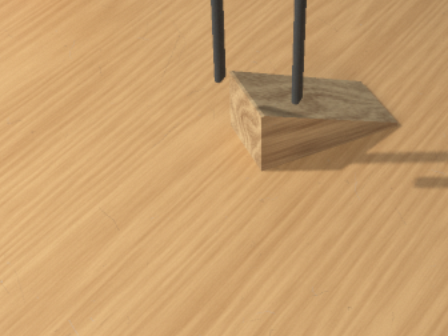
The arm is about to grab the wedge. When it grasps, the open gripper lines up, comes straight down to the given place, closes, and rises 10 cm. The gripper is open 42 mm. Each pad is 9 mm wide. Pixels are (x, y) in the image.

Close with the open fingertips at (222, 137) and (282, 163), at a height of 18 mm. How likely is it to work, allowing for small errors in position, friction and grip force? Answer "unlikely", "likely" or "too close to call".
unlikely
